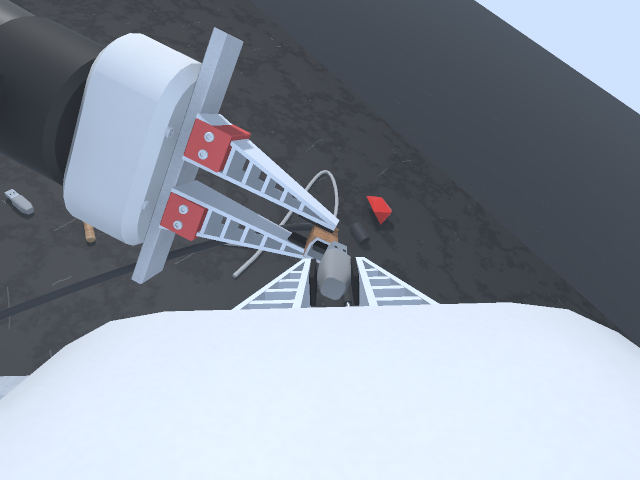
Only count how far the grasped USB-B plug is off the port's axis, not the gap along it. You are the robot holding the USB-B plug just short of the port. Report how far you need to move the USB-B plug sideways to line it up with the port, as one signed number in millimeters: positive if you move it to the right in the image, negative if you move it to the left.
-6.7 mm
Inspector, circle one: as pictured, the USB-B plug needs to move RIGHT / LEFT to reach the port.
Left
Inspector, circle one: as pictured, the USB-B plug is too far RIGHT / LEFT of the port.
Right
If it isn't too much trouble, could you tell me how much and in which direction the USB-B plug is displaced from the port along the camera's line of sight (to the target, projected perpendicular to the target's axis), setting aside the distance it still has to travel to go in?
3.9 mm toward the camera
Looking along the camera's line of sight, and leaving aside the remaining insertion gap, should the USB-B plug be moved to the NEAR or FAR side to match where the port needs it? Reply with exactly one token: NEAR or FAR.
FAR
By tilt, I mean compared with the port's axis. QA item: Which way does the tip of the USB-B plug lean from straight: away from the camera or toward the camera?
The tip leans 2° toward the camera.
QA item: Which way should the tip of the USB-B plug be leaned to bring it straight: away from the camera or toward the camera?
The tip should be leaned 2° away from the camera.
